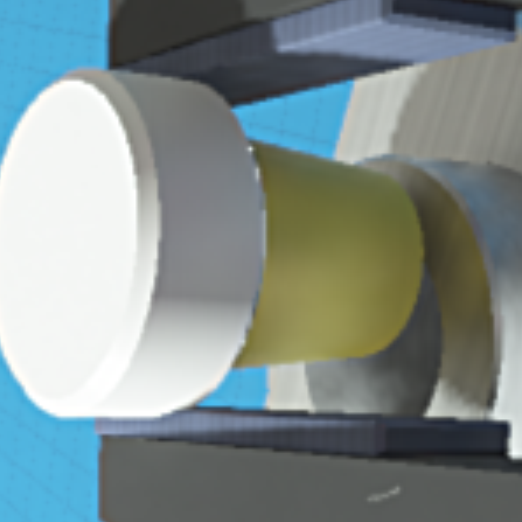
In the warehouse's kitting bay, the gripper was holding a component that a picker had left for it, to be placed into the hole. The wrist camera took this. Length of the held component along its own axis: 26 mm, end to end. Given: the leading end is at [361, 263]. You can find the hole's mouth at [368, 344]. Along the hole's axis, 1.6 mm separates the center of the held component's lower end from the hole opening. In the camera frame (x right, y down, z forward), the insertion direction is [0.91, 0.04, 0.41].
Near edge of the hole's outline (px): [442, 351]
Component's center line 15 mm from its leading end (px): [193, 251]
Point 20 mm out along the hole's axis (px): [140, 335]
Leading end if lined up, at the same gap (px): [351, 343]
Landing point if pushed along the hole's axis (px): [378, 264]

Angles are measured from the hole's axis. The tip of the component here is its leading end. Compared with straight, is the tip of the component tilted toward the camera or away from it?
The tip is tilted 2° away from the camera.

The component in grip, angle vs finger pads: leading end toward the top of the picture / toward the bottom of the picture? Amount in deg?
1° down

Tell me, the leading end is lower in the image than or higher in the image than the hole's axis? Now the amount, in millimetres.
6.2 mm higher

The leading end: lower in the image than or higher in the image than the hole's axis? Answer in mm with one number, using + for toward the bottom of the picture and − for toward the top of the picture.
-6.2
